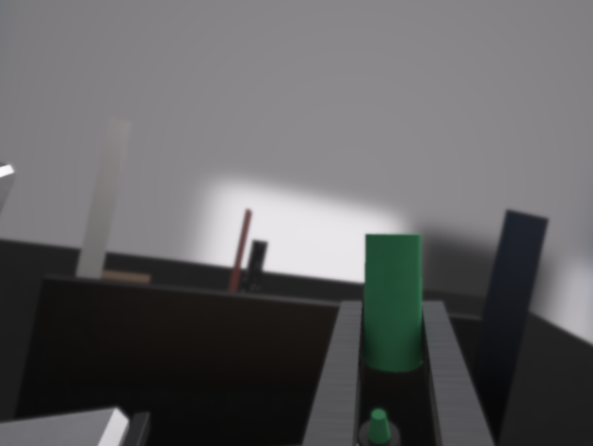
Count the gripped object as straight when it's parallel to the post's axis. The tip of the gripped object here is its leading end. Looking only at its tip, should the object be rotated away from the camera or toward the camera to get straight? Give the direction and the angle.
Away from the camera, 15.3°
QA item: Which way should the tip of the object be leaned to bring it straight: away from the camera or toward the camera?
The tip should be leaned 15.3° away from the camera.
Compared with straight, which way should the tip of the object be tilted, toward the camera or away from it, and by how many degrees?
Away from the camera, 15.3°
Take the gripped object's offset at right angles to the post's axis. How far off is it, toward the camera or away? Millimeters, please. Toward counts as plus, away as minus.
+2 mm
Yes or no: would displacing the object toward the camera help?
No
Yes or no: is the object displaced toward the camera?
Yes
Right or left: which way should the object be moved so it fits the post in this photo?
left
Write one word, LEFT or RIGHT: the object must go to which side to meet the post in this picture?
LEFT
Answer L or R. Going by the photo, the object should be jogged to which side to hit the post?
L
